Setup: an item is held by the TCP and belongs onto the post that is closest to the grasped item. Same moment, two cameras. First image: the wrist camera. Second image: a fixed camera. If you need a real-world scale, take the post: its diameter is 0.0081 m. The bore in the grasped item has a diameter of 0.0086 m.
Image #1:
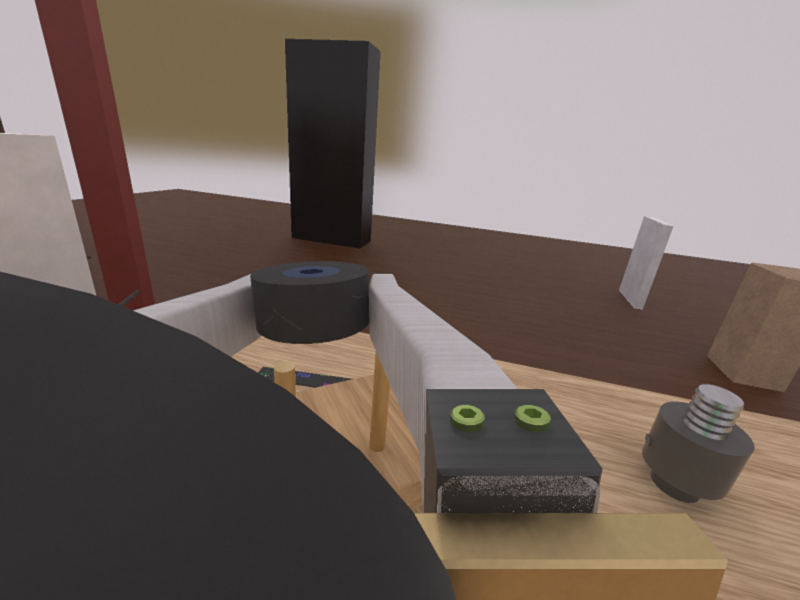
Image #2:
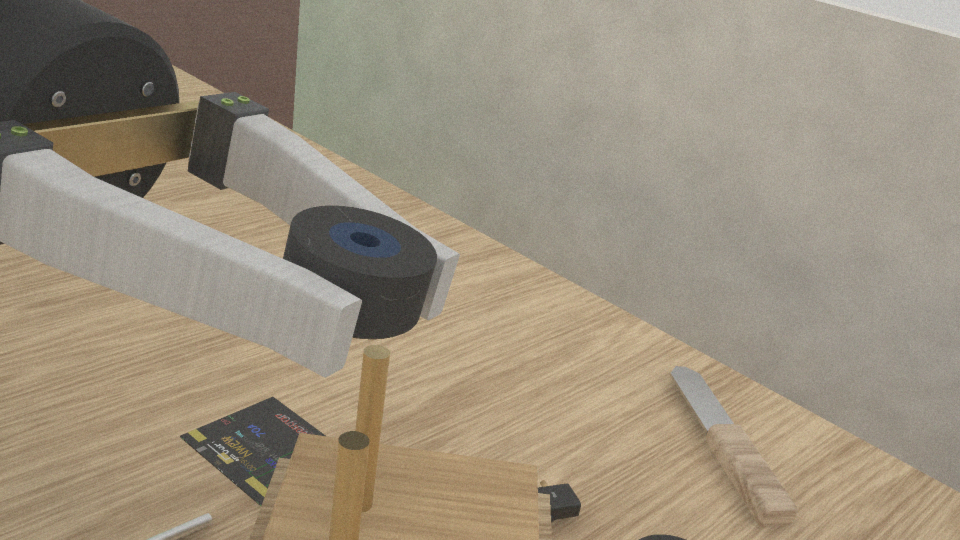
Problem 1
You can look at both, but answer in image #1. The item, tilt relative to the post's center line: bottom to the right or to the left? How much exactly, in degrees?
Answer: Right, 3°

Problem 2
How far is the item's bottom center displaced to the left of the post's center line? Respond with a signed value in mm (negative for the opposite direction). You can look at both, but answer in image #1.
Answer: -11.8

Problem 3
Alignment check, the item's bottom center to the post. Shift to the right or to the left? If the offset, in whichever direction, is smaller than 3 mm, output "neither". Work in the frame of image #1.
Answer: Left

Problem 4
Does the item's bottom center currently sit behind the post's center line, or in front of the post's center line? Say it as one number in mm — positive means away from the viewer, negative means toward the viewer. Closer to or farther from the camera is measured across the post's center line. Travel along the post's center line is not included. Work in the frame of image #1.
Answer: -6.2

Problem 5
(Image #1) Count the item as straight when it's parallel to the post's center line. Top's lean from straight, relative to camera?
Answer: 8° away from the camera.
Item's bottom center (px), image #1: [315, 323]
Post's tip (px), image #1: [284, 366]
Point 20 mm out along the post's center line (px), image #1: [282, 321]
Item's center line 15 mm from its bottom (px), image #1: [312, 284]
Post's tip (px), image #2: [376, 351]
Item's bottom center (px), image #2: [349, 300]
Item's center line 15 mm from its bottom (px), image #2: [361, 254]
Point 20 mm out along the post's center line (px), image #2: [383, 294]
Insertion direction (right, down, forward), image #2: [-0.14, 0.89, 0.44]
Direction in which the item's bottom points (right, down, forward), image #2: [-0.29, 0.86, 0.42]
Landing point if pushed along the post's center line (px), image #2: [342, 365]
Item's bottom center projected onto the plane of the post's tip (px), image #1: [315, 372]

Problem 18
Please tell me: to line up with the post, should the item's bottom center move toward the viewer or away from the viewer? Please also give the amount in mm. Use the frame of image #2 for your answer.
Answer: Away, 9.3 mm

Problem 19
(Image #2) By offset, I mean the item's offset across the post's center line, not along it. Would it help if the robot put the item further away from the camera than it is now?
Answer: Yes
